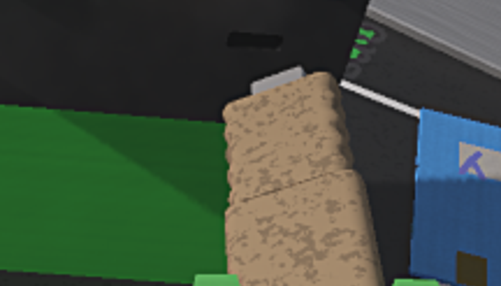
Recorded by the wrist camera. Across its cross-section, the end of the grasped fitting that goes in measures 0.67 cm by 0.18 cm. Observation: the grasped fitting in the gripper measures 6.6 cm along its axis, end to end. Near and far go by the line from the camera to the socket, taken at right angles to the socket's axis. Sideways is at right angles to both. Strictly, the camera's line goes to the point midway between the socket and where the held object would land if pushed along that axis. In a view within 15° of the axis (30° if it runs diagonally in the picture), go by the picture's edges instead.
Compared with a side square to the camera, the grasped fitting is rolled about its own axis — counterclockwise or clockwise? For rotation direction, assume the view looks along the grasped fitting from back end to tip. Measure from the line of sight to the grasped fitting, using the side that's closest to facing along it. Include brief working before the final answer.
Across its tip, its midline runs from (253, 88) to (304, 70)
Square to the camera, that would run from (251, 83) to (305, 75)
So it's rolled about 14° counterclockwise
So: counterclockwise
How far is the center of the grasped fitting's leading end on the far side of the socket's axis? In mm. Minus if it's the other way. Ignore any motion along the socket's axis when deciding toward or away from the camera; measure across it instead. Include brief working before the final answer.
Tip at (278, 79), socket at (254, 41)
Gap along the axis ≈ 7.5 mm
Pushed straight in, it lands at (268, 46)
Its miss has a component of 8.9 px away from the camera
Scale that way ≈ 6.26 px/mm
Offset = 8.9 / 6.26 = 1.4 mm
So: 1.4
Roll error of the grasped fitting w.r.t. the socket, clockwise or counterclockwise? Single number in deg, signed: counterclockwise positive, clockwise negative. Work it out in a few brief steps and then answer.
Across its tip, its midline runs from (253, 88) to (304, 70)
Matched to the socket, that would run from (252, 75) to (304, 83)
So it's rolled about 34° counterclockwise
So: 34
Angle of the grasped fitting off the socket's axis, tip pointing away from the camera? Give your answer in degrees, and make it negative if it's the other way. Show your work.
If it were straight, the grasped fitting would be seen about 37° from end-on
It's seen about 34° from end-on
Its back end leans 37 - 34 = 3° toward the camera, so its tip points away from the camera
So: 3
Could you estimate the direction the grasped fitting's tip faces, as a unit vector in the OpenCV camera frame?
[0.11, -0.65, 0.75]
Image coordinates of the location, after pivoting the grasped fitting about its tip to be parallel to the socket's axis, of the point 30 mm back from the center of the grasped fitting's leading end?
(326, 237)
